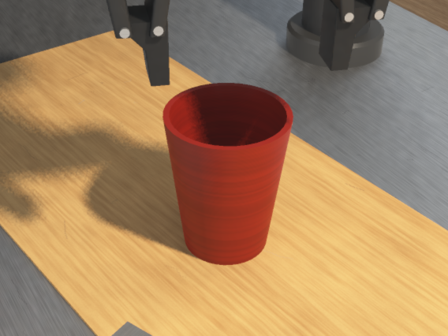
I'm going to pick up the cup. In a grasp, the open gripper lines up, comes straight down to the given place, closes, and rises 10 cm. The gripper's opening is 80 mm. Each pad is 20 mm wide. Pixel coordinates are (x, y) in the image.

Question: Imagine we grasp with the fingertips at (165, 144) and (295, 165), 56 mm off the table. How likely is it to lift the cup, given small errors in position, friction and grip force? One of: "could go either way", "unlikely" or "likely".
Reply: likely
